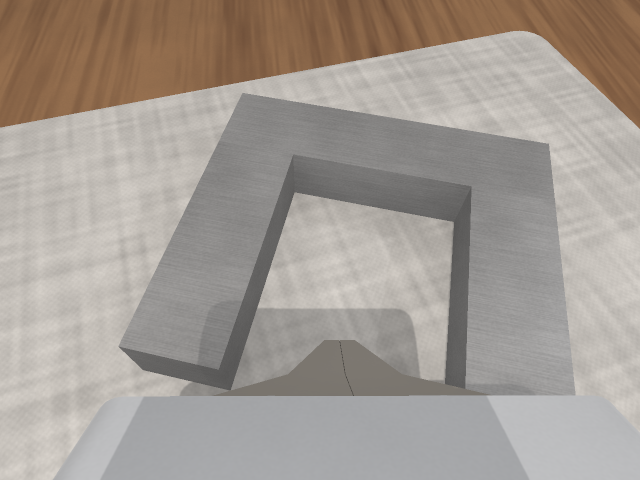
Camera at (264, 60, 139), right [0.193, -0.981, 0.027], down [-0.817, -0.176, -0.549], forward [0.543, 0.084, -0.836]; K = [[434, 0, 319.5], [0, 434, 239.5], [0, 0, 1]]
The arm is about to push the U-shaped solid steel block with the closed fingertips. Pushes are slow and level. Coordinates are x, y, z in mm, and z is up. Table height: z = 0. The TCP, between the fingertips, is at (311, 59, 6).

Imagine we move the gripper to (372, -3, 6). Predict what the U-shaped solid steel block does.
It slides, and turns counterclockwise by about 35° (seen from above).

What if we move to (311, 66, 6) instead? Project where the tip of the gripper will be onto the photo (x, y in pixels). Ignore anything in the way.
(319, 344)

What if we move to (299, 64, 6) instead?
(317, 385)

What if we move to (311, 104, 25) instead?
(191, 295)

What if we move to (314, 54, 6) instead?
(356, 343)

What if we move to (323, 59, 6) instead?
(345, 313)

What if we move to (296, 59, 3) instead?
(330, 399)
